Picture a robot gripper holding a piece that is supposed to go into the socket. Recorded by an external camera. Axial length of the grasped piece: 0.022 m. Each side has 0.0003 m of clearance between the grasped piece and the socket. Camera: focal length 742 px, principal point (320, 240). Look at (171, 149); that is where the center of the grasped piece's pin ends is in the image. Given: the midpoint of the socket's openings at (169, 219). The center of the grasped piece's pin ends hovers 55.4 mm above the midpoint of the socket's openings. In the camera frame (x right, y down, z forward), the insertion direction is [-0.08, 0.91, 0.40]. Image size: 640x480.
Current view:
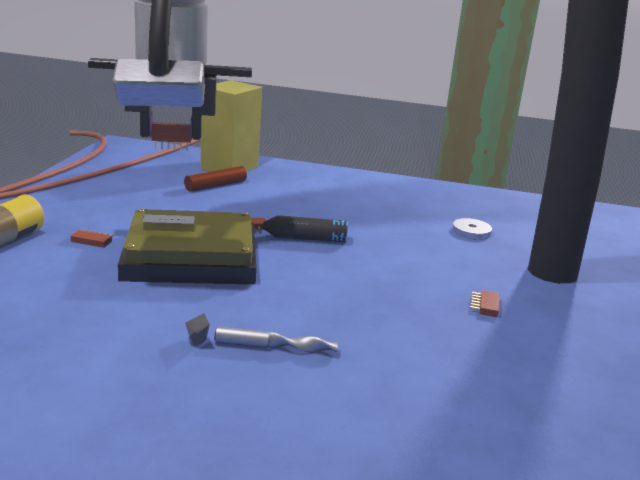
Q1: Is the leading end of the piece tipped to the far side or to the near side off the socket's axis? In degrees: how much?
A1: 0°

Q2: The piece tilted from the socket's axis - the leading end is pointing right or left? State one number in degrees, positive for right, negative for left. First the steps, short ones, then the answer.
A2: Leading end at (171, 149)
20 mm back along its center line: (171, 125)
If it were straight, that would be at (171, 125)
The difference has a component of 0.0 px right
At about 1.25 px/mm, that's 0.0 / 1.25 = 0.0 mm
Its rear end leans asin(0.0 / 20) = 0° that way
Final answer: 0

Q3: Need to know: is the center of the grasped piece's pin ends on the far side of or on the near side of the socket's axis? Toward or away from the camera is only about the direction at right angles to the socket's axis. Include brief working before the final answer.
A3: Leading end at (171, 149), socket at (169, 219)
Gap along the axis ≈ 55.4 mm
Pushed straight in, it lands at (171, 211)
Its miss has a component of 7.4 px to the far side
Scale that way ≈ 0.45 px/mm
Offset = 7.4 / 0.45 = 16.4 mm
Final answer: far side
